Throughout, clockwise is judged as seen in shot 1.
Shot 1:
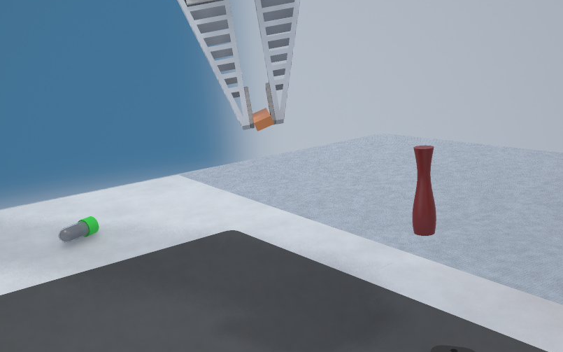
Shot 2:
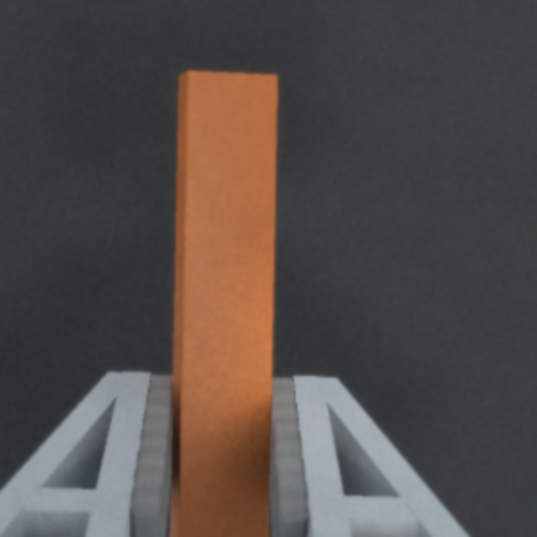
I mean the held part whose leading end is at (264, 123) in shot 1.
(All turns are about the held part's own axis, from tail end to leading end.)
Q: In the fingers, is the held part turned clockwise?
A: No
